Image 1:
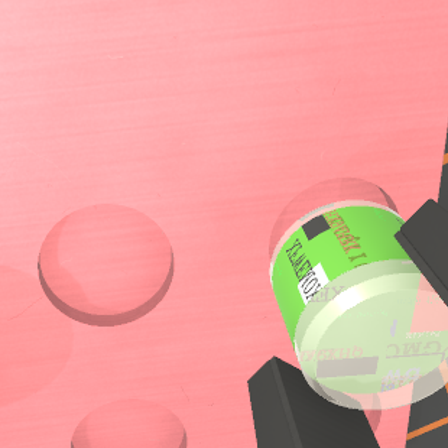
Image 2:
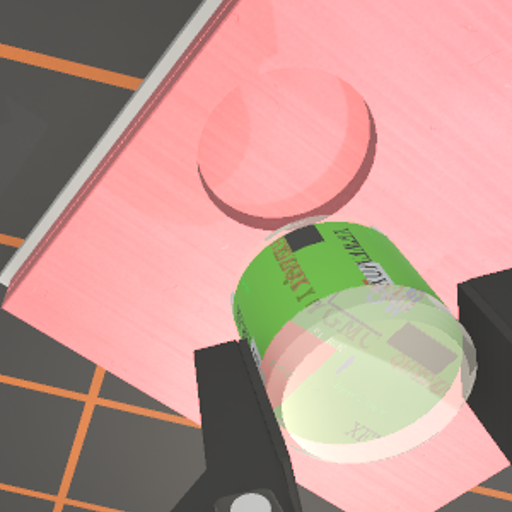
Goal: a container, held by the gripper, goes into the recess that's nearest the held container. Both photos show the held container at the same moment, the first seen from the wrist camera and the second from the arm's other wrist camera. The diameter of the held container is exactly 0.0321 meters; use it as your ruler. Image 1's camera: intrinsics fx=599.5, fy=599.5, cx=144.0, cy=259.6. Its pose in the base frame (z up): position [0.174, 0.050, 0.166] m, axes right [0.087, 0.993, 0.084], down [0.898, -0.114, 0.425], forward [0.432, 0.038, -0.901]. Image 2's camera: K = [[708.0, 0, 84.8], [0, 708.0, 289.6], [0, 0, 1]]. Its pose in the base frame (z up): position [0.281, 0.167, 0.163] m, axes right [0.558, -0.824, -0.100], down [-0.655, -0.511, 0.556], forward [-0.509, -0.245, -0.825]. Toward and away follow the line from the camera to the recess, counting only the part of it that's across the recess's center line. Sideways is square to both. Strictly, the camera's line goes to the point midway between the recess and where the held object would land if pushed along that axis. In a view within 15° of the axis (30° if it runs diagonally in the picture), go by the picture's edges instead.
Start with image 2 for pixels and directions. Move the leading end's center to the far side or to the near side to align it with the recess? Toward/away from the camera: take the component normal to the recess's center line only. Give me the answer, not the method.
near side
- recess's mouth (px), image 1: [334, 241]
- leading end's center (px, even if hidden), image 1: [338, 260]
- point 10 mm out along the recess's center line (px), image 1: [348, 257]
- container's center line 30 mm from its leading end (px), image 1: [387, 345]
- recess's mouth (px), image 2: [285, 154]
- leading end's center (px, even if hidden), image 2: [312, 286]
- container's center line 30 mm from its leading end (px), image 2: [369, 386]
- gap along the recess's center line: 30 mm
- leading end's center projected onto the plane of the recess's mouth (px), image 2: [290, 213]
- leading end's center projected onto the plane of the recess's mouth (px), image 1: [297, 213]
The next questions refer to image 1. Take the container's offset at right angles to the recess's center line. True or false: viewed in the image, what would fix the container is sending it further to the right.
True
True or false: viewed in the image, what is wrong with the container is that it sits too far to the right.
False
